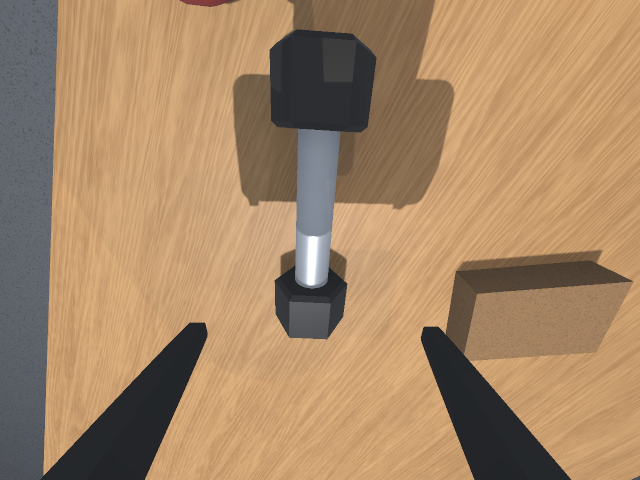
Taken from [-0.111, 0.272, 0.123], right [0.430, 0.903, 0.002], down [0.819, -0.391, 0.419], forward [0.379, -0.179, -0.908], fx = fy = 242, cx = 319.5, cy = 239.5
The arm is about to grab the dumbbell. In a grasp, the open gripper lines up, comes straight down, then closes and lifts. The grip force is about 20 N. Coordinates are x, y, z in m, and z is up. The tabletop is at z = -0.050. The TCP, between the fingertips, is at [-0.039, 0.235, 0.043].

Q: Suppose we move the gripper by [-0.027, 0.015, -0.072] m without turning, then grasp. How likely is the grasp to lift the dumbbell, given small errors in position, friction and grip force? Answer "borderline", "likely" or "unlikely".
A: likely
